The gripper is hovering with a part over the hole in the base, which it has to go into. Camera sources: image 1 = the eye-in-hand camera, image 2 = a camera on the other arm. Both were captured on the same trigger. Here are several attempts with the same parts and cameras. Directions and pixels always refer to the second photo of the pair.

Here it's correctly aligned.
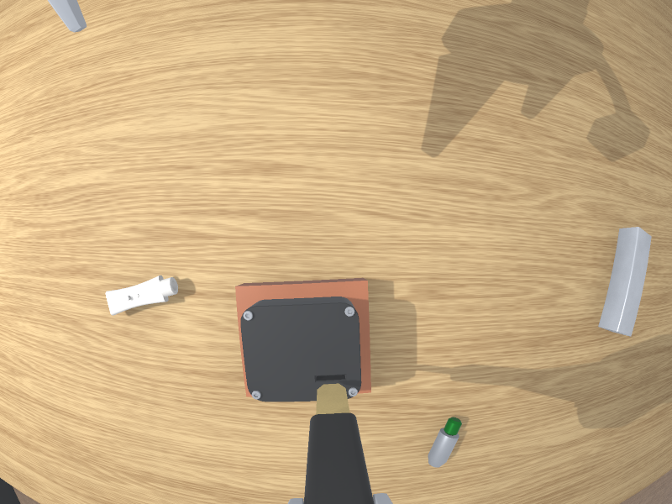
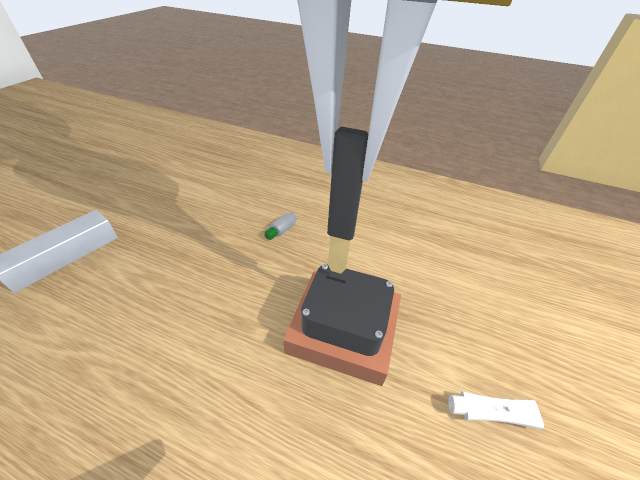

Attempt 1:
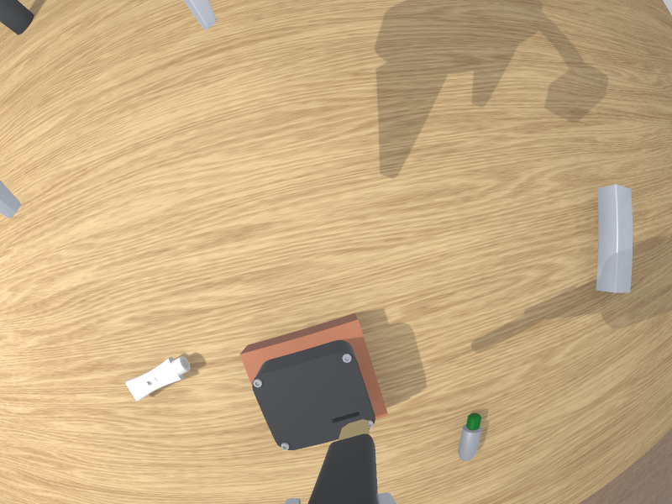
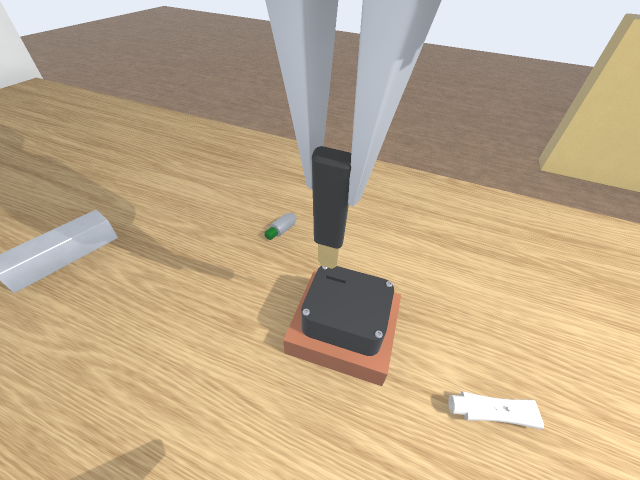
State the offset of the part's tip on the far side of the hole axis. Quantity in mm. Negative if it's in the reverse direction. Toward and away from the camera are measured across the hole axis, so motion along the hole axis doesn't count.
-6.1
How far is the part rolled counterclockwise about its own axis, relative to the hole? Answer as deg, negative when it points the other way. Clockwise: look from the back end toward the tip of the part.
0.8
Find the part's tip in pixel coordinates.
(327, 267)
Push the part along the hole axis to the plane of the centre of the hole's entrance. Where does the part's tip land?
(325, 283)

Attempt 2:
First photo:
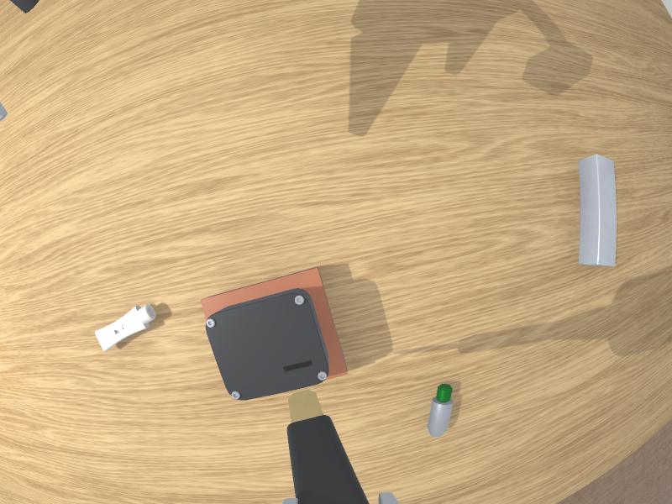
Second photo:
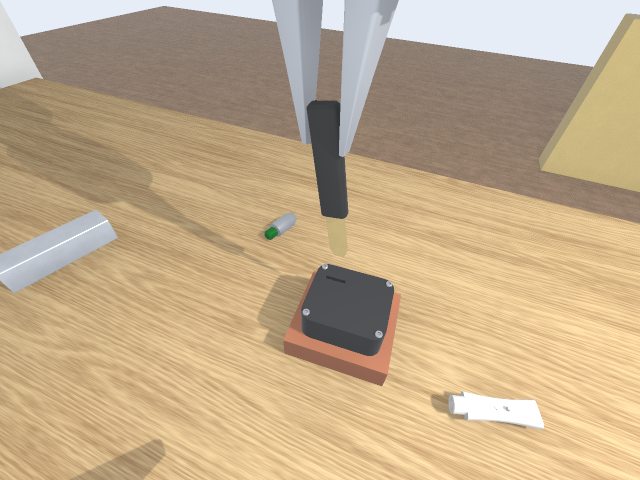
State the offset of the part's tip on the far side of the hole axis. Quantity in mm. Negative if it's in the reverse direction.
8.7
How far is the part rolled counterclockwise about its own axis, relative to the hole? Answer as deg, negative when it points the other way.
-3.1
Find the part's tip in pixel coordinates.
(339, 256)
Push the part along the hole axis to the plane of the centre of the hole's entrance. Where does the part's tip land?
(337, 271)
